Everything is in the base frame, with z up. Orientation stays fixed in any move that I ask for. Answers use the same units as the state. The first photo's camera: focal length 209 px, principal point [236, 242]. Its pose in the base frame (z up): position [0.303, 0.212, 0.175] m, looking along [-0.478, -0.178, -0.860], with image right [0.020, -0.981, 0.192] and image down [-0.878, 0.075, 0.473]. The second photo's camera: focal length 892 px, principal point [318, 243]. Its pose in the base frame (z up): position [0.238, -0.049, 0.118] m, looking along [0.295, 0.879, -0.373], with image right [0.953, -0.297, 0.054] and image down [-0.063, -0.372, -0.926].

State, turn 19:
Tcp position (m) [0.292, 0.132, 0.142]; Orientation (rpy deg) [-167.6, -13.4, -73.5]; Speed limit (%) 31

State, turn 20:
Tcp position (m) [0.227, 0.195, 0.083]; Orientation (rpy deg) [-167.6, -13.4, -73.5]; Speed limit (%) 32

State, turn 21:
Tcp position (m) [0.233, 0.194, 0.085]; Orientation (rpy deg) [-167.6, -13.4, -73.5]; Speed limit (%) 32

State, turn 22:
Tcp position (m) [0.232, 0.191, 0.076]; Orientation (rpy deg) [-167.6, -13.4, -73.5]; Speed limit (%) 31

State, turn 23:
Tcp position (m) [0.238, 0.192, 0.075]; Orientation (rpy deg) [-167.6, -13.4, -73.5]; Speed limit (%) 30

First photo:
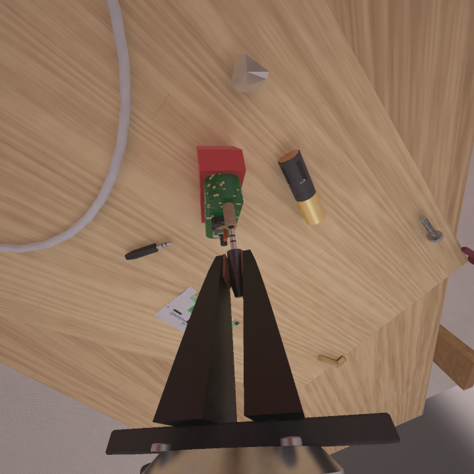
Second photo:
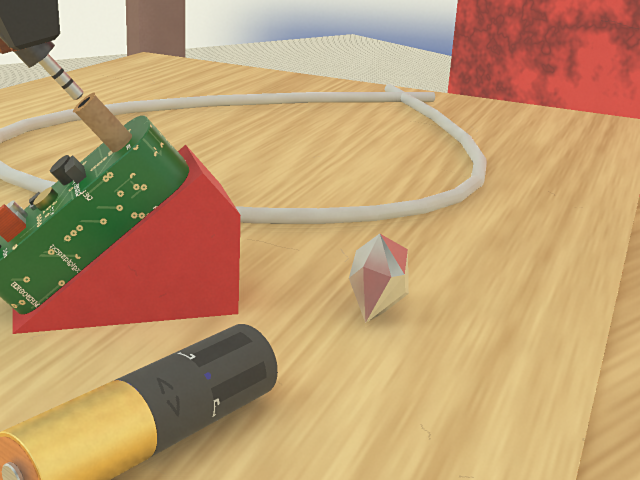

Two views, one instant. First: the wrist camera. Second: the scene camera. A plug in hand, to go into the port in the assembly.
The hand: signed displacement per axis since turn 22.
[0.006, 0.001, -0.001]
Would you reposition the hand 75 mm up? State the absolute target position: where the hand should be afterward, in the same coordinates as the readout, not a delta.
[0.238, 0.192, 0.150]
